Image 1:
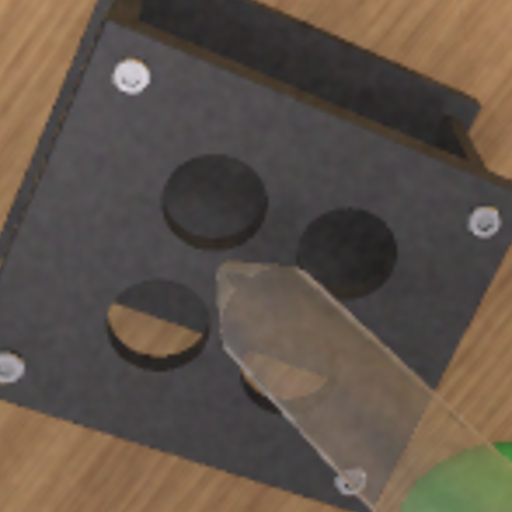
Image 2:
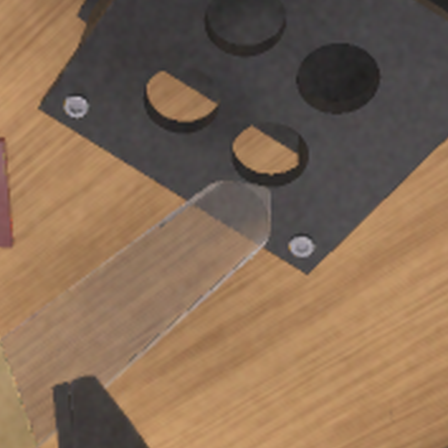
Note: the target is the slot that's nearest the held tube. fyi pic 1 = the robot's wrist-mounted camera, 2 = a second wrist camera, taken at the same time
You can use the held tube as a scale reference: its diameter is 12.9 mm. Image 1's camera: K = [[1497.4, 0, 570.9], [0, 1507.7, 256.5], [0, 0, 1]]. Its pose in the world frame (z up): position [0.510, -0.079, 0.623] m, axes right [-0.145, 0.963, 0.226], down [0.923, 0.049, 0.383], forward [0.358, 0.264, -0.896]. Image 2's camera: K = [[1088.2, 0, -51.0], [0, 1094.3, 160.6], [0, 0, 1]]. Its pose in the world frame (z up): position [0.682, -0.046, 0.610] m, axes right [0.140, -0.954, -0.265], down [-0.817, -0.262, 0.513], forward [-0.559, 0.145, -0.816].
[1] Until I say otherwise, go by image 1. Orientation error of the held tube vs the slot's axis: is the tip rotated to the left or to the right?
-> left

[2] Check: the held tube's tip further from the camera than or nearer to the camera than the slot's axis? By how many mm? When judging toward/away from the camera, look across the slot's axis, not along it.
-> further, 2.5 mm

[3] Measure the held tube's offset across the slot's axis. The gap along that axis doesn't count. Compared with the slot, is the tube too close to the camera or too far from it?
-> Too far

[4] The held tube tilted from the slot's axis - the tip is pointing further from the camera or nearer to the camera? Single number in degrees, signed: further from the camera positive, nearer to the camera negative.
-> -6
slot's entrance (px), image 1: [215, 203]
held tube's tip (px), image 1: [228, 273]
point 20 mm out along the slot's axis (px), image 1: [217, 262]
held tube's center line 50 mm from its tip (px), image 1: [446, 493]
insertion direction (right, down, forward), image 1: [-0.23, -0.38, 0.90]
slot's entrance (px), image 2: [269, 155]
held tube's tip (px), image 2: [261, 194]
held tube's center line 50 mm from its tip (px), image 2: [108, 319]
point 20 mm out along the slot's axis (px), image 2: [266, 217]
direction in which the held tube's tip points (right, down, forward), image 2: [0.62, -0.31, 0.72]
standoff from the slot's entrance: 17.5 mm
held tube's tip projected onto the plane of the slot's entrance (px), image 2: [264, 142]
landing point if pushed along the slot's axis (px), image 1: [226, 221]
